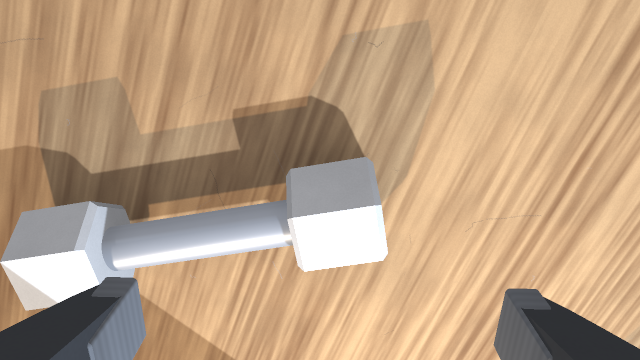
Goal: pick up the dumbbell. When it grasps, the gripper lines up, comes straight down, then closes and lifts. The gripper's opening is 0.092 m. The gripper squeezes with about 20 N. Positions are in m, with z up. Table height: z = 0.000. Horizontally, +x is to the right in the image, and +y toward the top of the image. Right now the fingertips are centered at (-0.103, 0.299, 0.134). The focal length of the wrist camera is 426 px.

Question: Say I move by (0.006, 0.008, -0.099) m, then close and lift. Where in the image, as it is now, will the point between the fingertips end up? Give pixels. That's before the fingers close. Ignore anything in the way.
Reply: (335, 159)

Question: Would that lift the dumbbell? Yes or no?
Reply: No

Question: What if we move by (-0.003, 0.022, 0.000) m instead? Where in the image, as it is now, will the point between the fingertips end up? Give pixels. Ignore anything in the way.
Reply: (306, 239)

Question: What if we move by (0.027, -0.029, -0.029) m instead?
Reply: (400, 325)

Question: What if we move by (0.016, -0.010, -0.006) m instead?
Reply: (376, 329)

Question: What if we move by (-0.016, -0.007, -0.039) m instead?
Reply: (275, 255)
